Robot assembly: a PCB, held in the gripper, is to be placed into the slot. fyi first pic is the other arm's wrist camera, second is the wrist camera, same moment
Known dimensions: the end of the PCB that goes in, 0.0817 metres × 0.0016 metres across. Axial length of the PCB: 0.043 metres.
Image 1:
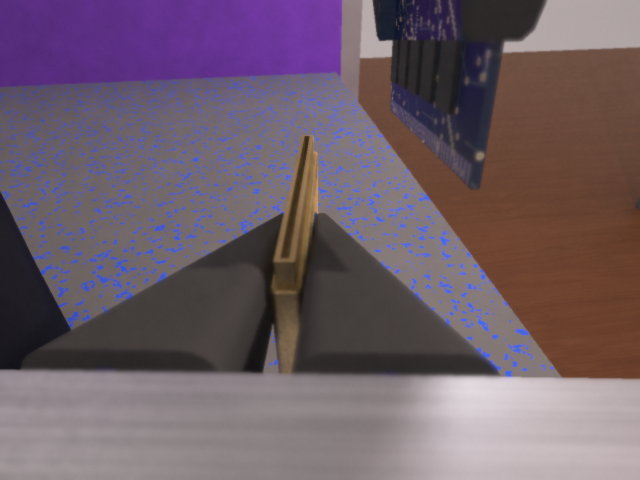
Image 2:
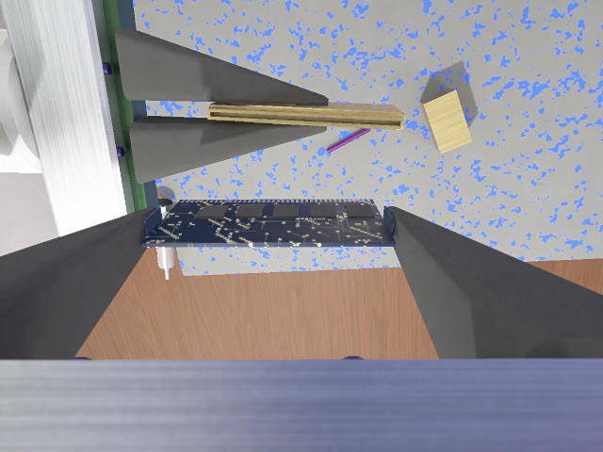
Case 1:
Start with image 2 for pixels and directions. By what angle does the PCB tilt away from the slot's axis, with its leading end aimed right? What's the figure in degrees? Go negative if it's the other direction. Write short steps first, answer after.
Leading end at (276, 200)
30 mm back along its center line: (271, 229)
If it were straight, that would be at (262, 229)
The difference has a component of 8.5 px right
At about 2.8 px/mm, that's 8.5 / 2.8 = 3.0 mm
Its tail end leans asin(3.0 / 30) = 6° that way, so its leading end points left
Answer: -6
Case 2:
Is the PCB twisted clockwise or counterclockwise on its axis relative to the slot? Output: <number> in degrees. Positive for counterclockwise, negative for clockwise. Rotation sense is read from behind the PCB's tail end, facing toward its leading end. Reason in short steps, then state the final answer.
Across its leading end, its midline runs from (185, 201) to (367, 200)
Matched to the slot, that would run from (184, 197) to (367, 203)
So it's rolled about 2° counterclockwise
Answer: 2
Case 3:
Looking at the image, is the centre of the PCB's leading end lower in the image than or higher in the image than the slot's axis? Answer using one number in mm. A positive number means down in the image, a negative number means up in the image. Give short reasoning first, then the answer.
Leading end at (276, 200), slot at (303, 118)
Gap along the axis ≈ 16.0 mm
Pushed straight in, it lands at (282, 189)
Its miss has a component of 71.1 px down in the image
Scale that way ≈ 2.22 px/mm
Offset = 71.1 / 2.22 = 32.0 mm
Answer: 32.0
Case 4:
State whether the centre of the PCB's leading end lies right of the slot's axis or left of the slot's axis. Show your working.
Leading end at (276, 200), slot at (303, 118)
Gap along the axis ≈ 16.0 mm
Pushed straight in, it lands at (282, 189)
Its miss has a component of 22.0 px left
Scale that way ≈ 2.22 px/mm
Offset = 22.0 / 2.22 = 9.9 mm
Answer: left
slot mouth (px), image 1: (299, 179)
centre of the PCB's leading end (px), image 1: (418, 136)
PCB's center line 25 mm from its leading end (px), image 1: (428, 25)
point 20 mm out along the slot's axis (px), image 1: (295, 112)
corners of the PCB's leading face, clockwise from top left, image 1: (391, 111), (395, 111), (475, 185), (466, 186)
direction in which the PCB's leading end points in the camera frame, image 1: [0.02, 0.89, 0.45]
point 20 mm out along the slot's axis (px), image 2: (298, 125)
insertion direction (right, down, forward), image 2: [0.10, -0.40, 0.91]
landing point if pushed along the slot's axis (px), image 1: (412, 192)
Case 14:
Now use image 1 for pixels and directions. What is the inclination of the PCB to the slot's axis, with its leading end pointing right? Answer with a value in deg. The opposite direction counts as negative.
1
